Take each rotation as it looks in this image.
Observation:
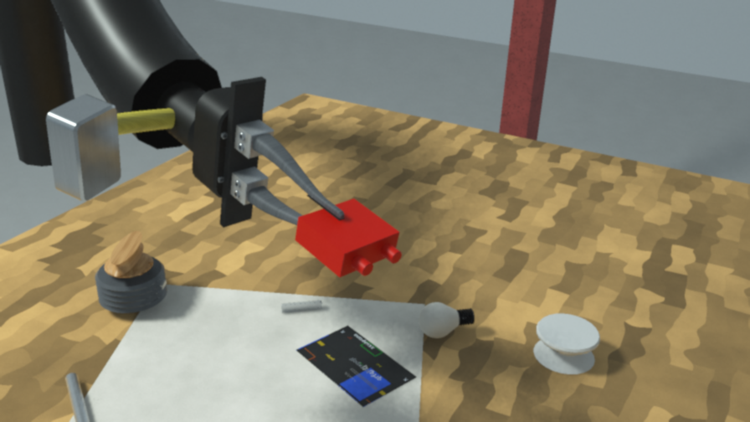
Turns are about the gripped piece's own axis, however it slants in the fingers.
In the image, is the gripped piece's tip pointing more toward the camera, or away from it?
toward
